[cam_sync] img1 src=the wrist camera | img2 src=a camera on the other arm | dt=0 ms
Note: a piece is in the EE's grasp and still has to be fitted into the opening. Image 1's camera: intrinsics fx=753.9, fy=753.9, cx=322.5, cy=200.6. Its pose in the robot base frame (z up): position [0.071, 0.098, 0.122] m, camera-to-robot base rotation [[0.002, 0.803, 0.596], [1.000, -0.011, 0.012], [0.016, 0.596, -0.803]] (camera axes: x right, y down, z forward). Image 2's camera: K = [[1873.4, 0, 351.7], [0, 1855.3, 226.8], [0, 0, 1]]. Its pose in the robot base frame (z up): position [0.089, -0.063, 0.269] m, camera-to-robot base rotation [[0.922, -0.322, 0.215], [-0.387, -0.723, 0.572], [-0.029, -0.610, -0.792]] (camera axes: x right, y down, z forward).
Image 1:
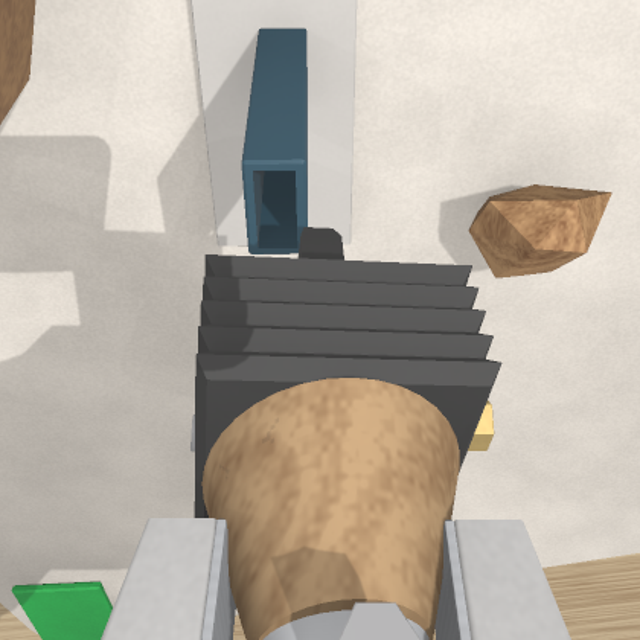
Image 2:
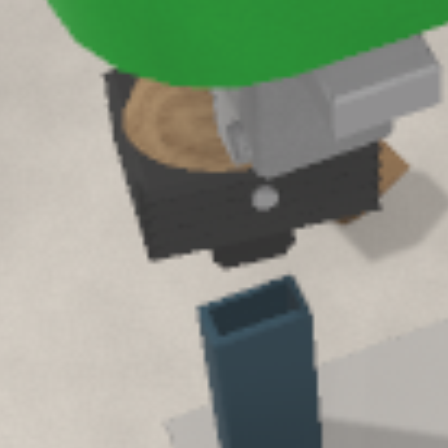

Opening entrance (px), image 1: [276, 211]
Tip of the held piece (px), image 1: [314, 254]
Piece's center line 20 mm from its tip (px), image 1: [323, 383]
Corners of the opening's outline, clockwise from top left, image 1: [252, 170], [295, 170], [297, 248], [258, 248]
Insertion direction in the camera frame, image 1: [-0.02, -0.60, 0.80]
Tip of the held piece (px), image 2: [251, 253]
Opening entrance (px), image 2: [253, 308]
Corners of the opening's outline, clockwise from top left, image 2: [207, 309], [287, 281], [300, 308], [219, 336]
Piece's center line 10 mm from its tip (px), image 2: [247, 209]
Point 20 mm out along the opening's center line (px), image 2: [243, 227]
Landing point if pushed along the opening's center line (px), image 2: [254, 279]
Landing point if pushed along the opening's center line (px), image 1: [314, 222]
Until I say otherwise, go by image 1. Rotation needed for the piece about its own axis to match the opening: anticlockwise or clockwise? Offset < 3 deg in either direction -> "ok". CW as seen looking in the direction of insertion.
Anticlockwise
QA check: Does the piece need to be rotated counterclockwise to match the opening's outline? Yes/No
Yes
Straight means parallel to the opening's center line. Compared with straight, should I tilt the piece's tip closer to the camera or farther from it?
Farther from the camera.
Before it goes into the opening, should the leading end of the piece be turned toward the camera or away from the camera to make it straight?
away
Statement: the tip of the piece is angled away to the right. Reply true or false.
false
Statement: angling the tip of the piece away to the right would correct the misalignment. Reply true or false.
true
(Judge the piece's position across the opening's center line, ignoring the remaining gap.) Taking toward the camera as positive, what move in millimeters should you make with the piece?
1.8 mm
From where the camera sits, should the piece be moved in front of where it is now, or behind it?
in front
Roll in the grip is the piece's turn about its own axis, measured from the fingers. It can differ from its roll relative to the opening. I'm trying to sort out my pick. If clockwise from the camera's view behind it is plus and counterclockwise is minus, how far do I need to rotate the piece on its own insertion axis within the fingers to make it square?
-6.3°
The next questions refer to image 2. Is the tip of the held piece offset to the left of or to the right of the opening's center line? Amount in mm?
0.6 mm right
